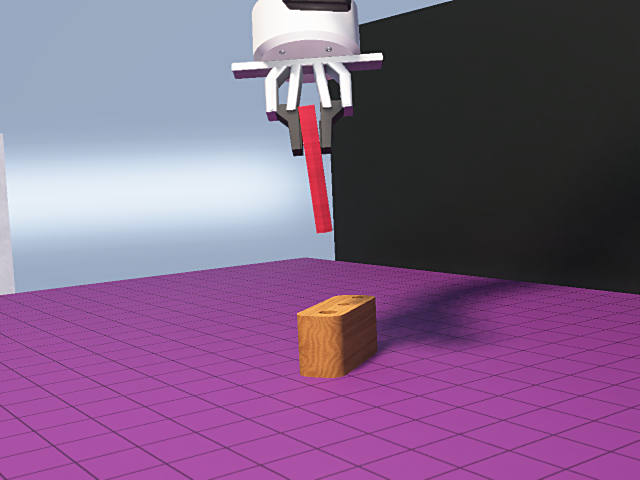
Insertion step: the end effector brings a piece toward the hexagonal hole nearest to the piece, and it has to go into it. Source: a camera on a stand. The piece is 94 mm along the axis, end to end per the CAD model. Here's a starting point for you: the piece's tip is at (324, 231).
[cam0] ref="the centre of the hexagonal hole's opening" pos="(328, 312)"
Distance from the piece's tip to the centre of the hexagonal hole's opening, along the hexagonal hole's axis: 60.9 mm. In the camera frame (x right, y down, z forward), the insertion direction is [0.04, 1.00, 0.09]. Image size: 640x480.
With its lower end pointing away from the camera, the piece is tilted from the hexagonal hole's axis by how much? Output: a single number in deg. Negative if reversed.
4

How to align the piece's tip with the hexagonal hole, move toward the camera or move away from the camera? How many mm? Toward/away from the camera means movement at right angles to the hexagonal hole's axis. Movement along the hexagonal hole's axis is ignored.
Unclear from this view: somewhere between 12 mm toward and 6 mm away. I'd look again from closer, or from another side.

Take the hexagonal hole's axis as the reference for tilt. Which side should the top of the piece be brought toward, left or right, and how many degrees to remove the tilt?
Right, 6°

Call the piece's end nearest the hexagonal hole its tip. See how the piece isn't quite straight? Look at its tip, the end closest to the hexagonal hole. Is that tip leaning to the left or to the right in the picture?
Right

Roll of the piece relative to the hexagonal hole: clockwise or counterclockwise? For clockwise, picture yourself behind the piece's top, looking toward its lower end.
counterclockwise

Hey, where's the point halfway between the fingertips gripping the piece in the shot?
(311, 151)

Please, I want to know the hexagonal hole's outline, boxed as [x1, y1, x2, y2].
[318, 310, 338, 314]

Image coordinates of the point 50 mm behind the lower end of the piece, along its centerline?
(314, 165)

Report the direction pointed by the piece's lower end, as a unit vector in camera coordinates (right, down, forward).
[0.14, 0.98, 0.15]

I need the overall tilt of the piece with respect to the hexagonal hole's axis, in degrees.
7°
